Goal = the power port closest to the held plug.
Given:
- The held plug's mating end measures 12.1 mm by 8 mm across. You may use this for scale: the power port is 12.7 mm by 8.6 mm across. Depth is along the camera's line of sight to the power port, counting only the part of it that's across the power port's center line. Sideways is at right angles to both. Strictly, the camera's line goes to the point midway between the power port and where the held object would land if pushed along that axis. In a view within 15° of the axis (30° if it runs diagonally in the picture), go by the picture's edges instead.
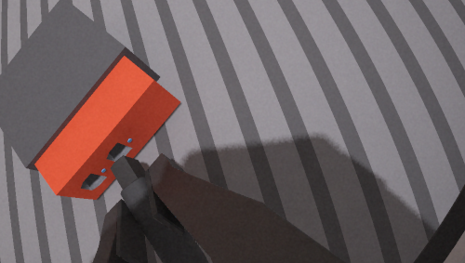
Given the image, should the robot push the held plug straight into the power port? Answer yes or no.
No. Swing the held plug's back end 11 deg to the right and 3 deg nearer to the camera, pivoting on its tip. Move the held plug 1 mm to the right and 5 mm further from the camera. Then guide it straight in.
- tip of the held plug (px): [123, 163]
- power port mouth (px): [118, 153]
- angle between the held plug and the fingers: 53 deg
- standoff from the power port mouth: 8 mm
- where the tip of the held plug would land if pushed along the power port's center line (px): [111, 150]
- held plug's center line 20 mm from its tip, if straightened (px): [157, 199]
